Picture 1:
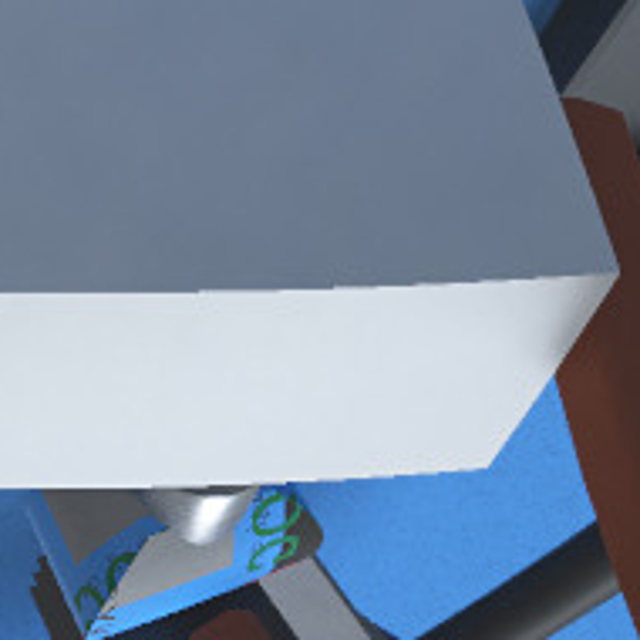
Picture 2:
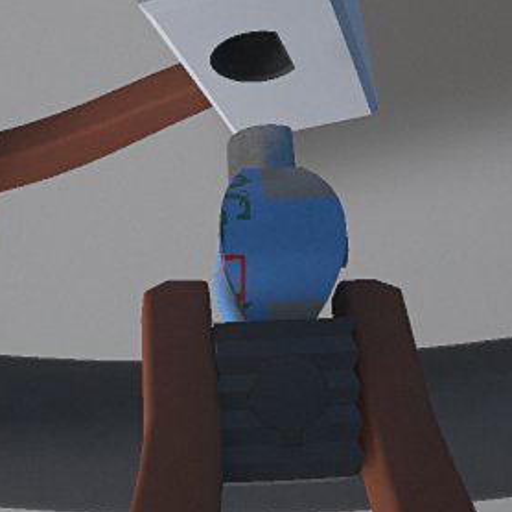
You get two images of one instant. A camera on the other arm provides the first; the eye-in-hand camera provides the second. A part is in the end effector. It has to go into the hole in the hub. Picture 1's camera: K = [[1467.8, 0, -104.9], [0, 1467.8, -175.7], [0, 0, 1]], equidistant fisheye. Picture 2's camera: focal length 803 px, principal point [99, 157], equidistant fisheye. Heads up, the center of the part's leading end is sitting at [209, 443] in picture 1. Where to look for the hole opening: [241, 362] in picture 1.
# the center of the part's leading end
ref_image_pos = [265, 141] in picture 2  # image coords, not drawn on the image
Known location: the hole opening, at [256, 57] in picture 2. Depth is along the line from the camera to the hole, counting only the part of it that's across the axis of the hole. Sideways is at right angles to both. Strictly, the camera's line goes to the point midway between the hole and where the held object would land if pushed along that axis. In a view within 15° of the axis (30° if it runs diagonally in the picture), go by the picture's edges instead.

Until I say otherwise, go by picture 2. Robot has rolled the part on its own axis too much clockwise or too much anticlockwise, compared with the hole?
clockwise

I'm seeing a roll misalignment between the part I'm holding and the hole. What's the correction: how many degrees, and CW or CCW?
20° CCW

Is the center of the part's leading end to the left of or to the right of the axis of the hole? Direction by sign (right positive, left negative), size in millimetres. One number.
0.0

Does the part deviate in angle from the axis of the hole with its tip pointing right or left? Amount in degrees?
1 deg right

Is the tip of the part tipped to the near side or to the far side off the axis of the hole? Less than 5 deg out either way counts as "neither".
neither

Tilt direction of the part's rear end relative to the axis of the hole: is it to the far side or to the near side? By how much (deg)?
1 deg to the far side
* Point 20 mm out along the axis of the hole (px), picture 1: [192, 482]
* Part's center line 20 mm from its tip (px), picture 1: [165, 546]
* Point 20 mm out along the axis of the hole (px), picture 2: [270, 193]
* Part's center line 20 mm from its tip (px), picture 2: [276, 292]
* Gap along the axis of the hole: 12.8 mm
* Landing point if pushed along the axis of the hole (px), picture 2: [256, 57]
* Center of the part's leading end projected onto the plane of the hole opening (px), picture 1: [242, 362]
